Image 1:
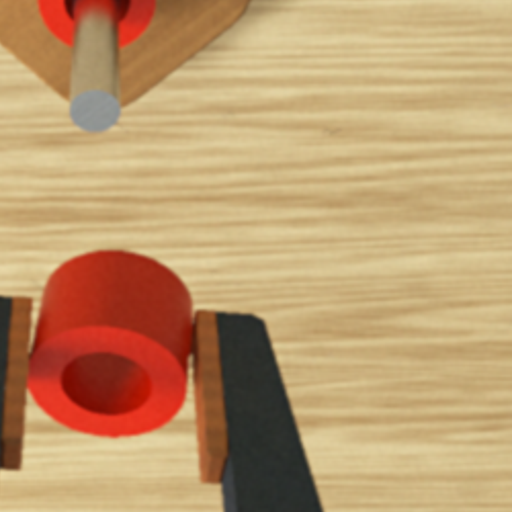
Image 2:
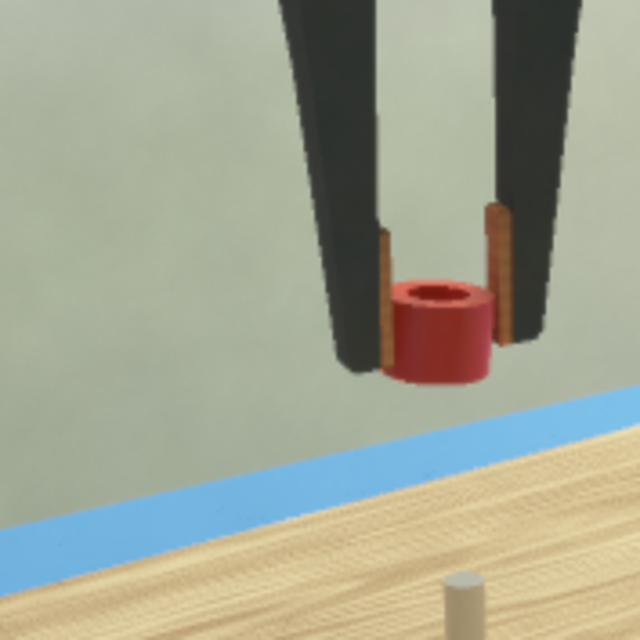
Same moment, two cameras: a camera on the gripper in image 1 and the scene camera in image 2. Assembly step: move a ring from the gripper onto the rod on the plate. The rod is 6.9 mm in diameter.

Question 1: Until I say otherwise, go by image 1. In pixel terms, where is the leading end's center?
(117, 305)
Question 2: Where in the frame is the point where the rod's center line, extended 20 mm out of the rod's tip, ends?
(93, 206)
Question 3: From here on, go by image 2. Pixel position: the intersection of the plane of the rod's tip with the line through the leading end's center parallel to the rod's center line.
(442, 580)
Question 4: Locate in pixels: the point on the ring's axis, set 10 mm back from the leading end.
(437, 309)
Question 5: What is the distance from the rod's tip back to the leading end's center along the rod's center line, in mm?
35.7
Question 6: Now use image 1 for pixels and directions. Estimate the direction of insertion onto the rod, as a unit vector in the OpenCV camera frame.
[0.01, -0.72, 0.70]
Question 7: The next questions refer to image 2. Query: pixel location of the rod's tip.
(464, 579)
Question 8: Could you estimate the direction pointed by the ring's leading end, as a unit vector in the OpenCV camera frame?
[-0.03, 0.92, 0.38]
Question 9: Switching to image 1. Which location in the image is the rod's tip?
(95, 111)
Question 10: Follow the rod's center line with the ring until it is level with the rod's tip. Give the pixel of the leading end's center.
(117, 123)
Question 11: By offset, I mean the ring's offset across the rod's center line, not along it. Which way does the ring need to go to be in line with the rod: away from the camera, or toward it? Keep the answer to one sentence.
It needs to go toward the camera.
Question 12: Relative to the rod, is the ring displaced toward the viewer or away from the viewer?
Away from the viewer
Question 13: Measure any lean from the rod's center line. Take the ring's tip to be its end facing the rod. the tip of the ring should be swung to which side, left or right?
left
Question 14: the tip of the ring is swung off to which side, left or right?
right
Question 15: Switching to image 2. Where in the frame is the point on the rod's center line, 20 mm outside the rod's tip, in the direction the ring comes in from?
(459, 464)
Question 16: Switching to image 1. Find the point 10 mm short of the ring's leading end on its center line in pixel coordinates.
(108, 367)
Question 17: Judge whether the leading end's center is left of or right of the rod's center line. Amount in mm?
3.0 mm right
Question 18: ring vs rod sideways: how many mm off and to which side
3.0 mm, right
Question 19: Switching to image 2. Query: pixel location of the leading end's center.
(434, 371)
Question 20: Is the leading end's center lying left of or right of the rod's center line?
Left
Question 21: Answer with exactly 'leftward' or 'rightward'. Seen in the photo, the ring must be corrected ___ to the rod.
rightward
